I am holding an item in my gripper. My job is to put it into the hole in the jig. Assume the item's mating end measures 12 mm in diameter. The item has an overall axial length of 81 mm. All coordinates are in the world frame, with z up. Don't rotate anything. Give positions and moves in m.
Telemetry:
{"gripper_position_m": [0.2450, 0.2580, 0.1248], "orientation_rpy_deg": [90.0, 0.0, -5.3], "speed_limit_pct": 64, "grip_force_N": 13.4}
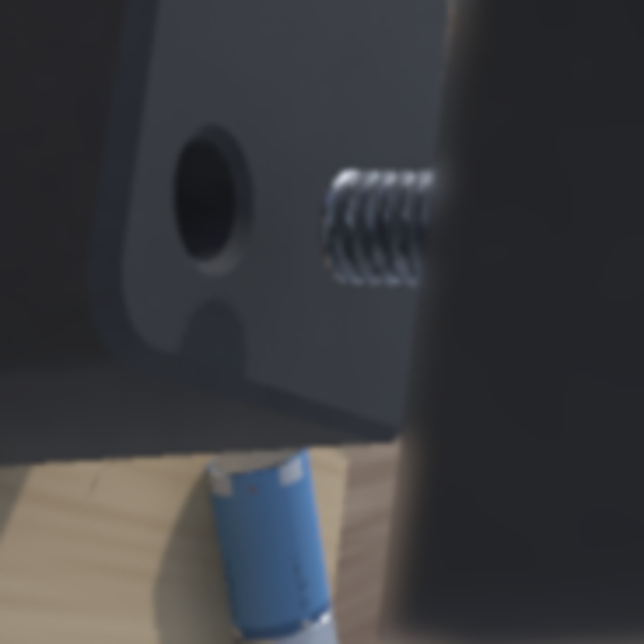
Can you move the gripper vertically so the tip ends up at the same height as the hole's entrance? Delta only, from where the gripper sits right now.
[0.0000, 0.0000, -0.0080]
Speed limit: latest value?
64%
